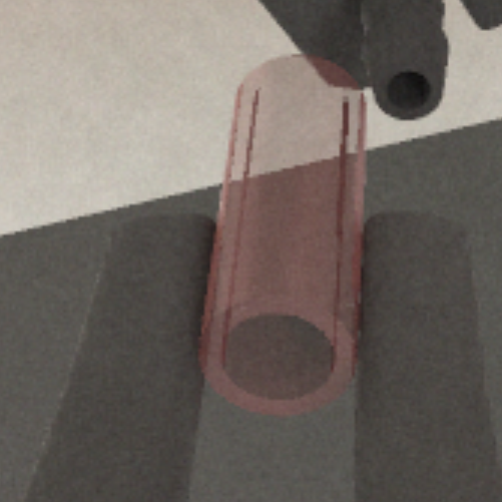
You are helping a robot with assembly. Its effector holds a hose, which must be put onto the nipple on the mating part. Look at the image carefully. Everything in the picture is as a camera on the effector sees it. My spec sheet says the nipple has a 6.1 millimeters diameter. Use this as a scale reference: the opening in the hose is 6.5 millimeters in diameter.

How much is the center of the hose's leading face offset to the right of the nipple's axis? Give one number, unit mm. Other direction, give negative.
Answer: -7.2
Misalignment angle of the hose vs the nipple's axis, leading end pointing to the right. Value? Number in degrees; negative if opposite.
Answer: 3
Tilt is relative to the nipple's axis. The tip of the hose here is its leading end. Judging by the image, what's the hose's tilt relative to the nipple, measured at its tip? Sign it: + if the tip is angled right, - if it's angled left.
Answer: 3°
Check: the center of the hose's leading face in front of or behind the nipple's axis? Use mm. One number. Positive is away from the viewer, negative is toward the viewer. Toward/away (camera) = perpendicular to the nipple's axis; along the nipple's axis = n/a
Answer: 1.0
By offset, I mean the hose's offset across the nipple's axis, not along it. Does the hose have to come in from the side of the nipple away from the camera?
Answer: Yes
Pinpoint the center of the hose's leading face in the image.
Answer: (300, 109)
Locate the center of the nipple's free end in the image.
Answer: (408, 90)
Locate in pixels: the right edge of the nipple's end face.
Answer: (443, 89)
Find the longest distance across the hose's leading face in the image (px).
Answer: 133
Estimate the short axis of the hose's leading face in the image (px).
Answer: 111
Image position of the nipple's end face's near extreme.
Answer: (408, 60)
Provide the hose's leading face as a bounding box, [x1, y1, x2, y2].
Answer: [234, 52, 367, 164]
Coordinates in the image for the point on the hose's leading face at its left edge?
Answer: (234, 109)
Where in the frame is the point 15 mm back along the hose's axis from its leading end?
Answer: (288, 245)
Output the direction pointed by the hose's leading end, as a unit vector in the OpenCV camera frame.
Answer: [0.00, -0.64, 0.76]
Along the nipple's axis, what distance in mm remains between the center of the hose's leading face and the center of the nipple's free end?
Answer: 0.3 mm
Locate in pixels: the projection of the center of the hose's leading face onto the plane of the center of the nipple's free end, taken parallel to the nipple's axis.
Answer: (301, 106)
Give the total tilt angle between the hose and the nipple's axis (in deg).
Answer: 3
